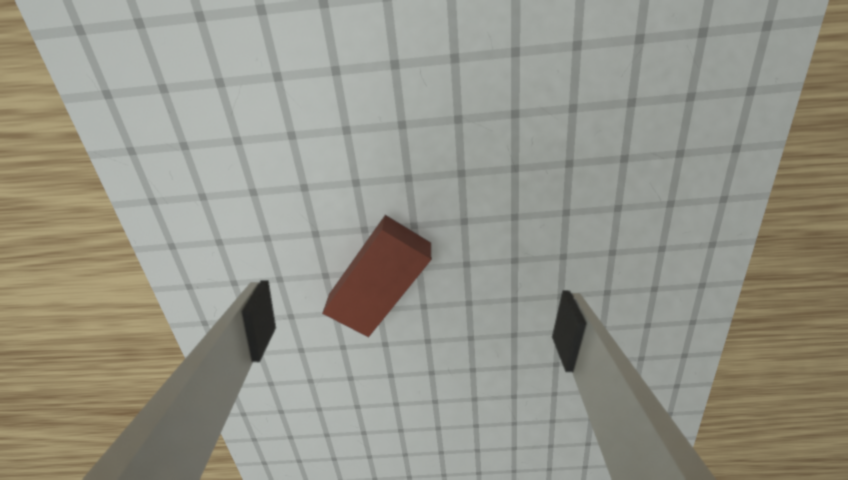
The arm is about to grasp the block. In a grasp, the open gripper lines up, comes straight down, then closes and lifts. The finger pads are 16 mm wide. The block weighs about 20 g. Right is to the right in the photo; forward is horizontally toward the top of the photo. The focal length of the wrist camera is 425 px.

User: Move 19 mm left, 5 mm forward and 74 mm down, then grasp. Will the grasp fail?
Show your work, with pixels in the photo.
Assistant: Open fingertips: [281, 187] and [464, 194]
Their height above the table: 8 mm
Way in: clear.
Between the pads: nothing. They close 6 mm to the side of it.
Answer: Yes.

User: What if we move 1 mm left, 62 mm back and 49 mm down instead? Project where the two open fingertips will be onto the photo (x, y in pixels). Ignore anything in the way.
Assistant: [329, 352] and [503, 357]

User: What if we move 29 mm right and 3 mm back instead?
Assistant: [381, 313] and [660, 322]
